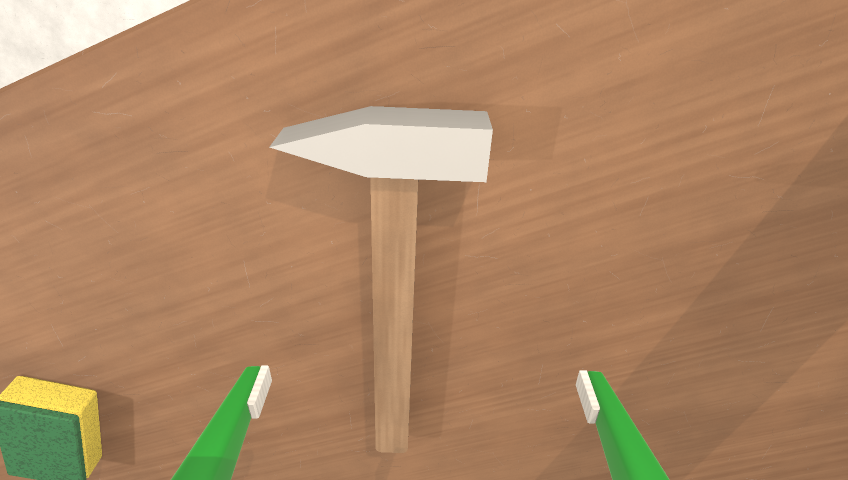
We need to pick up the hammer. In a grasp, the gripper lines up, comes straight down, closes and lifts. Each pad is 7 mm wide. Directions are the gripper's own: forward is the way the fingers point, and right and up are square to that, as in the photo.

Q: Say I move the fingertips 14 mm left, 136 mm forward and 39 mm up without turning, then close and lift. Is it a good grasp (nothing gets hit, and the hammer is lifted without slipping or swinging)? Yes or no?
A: No

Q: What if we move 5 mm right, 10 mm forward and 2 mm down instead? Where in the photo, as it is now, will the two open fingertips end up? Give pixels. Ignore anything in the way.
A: (297, 353) and (585, 358)

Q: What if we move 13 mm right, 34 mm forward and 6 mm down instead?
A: (332, 313) and (585, 317)

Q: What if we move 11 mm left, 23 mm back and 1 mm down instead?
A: (206, 441) and (558, 446)

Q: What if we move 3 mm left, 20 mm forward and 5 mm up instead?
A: (277, 315) and (556, 319)

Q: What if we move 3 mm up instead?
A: (269, 366) and (578, 371)

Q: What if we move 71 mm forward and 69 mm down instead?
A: (331, 358) and (516, 361)

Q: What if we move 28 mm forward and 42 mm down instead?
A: (306, 391) and (540, 394)

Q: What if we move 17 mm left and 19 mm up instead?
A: (198, 324) and (527, 328)
